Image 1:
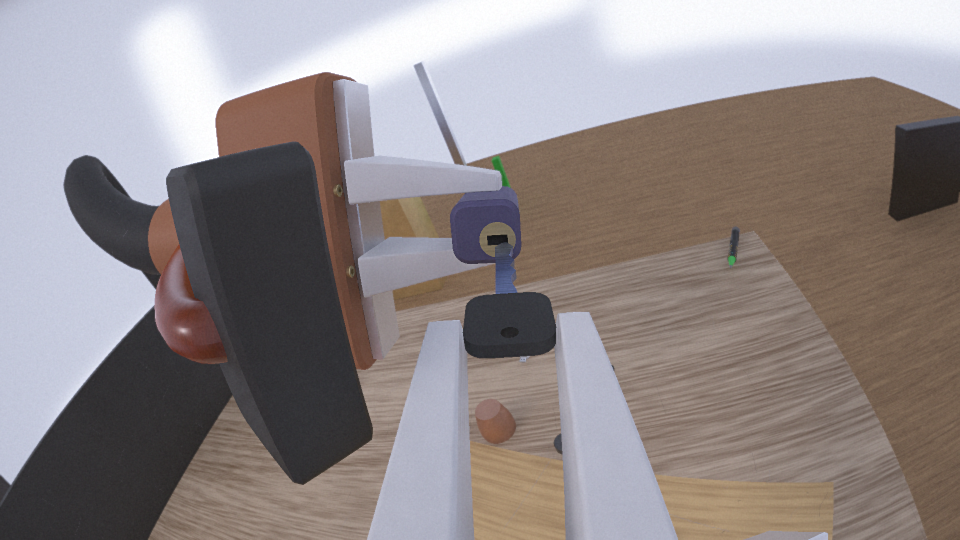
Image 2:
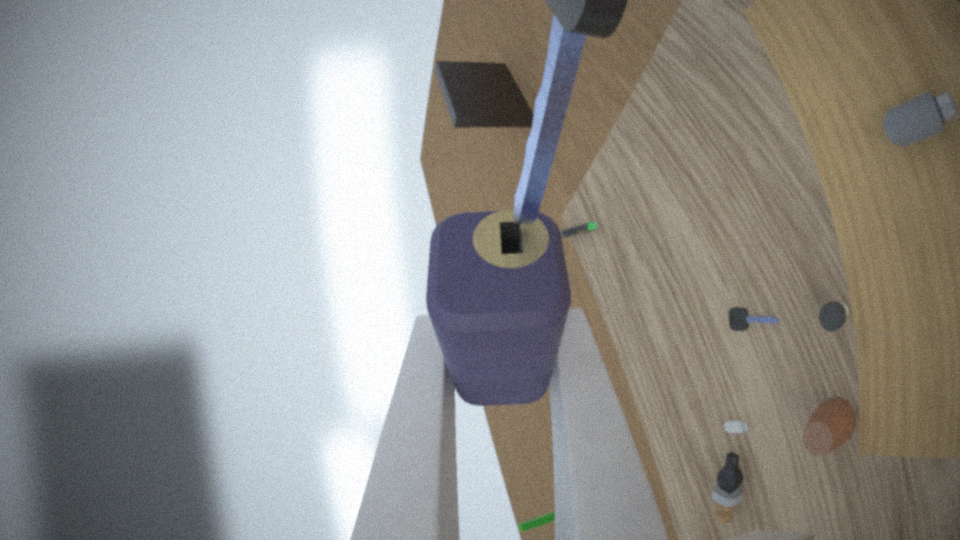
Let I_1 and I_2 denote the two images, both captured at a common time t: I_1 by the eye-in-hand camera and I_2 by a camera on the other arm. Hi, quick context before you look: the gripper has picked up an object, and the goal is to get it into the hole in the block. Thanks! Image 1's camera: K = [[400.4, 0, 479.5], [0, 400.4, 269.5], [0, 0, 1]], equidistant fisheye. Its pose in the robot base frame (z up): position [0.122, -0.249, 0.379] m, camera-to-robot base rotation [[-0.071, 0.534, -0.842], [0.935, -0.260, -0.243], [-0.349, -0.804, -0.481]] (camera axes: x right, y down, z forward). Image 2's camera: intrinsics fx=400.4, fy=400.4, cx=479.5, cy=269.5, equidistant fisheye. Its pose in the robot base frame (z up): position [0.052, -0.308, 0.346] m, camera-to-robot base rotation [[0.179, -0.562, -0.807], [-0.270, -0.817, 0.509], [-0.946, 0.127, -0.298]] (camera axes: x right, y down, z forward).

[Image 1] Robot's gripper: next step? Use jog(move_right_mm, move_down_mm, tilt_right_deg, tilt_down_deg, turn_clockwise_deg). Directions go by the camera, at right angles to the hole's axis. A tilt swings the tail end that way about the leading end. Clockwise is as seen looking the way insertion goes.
jog(-2.4, -1.8, -2, -9, 0)
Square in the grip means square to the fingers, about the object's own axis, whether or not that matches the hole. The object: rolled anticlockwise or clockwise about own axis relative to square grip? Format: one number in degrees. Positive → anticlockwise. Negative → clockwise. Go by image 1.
0
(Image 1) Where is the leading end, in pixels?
(504, 246)
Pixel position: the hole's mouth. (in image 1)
(497, 239)
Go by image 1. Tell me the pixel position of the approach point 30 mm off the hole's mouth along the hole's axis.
(494, 268)
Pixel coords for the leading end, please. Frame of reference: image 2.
(522, 219)
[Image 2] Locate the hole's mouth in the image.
(510, 237)
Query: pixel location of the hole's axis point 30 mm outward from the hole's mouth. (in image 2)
(507, 59)
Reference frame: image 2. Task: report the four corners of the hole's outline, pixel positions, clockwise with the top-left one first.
(499, 222), (519, 221), (523, 253), (501, 254)
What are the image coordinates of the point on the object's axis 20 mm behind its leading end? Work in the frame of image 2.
(548, 111)
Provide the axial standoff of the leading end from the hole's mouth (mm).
1.5 mm
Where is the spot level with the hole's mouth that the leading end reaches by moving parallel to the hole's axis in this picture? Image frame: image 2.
(521, 226)
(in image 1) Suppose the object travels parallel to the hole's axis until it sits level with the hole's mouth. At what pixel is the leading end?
(504, 245)
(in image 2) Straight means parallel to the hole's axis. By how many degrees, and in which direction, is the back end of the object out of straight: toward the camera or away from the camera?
2°, away from the camera
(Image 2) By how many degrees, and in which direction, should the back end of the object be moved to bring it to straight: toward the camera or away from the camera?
2°, toward the camera
